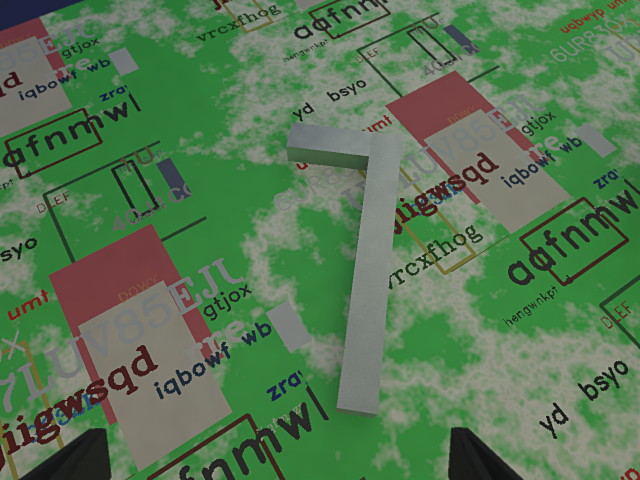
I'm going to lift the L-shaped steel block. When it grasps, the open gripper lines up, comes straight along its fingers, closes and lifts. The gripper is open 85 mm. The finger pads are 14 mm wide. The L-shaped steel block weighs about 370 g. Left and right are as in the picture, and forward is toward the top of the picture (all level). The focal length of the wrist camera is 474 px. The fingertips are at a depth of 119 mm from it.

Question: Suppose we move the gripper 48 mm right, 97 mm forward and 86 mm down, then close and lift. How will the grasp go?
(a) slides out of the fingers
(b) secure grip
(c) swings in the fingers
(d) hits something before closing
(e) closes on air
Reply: b
